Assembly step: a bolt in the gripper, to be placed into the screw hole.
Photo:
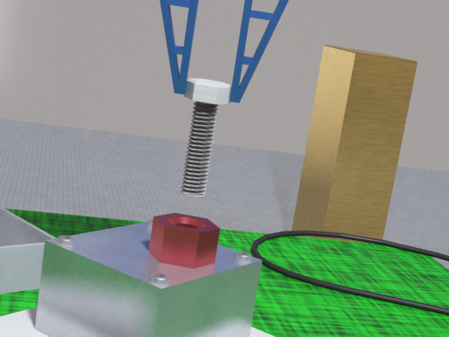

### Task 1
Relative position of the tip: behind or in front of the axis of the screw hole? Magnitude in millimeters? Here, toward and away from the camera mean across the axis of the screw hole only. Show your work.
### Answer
Tip at [192, 194], screw hole at [186, 222]
Gap along the axis ≈ 7.1 mm
Pushed straight in, it lands at [190, 211]
Its miss has a component of 11.4 px away from the viewer
Scale that way ≈ 0.65 px/mm
Offset = 11.4 / 0.65 = 17.5 mm
Answer: Behind, 17.5 mm
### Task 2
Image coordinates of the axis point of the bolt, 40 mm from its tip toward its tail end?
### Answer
[207, 94]
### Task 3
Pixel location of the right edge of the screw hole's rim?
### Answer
[200, 224]
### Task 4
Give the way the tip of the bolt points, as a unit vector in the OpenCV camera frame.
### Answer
[-0.15, 0.97, 0.19]
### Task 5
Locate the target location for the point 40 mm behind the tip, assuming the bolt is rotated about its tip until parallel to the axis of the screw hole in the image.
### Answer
[207, 94]
